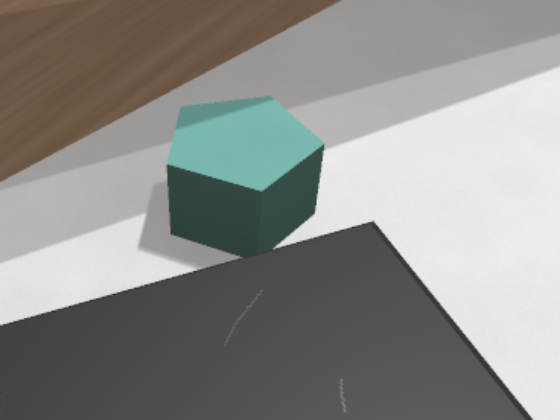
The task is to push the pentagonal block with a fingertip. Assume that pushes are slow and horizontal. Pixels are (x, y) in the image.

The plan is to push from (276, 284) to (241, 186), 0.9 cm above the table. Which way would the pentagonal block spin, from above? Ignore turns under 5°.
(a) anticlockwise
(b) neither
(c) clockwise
b
